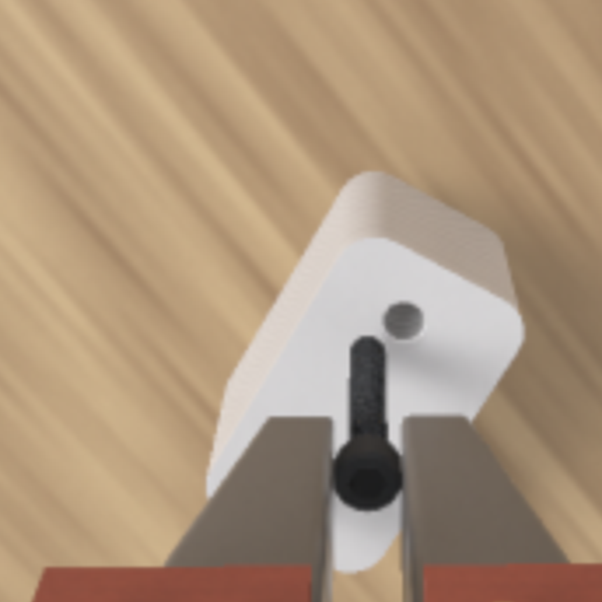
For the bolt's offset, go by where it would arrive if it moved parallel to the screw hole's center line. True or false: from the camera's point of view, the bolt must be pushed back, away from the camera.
False
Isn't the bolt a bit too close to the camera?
No
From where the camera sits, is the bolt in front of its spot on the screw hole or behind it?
behind
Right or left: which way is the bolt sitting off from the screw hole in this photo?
left
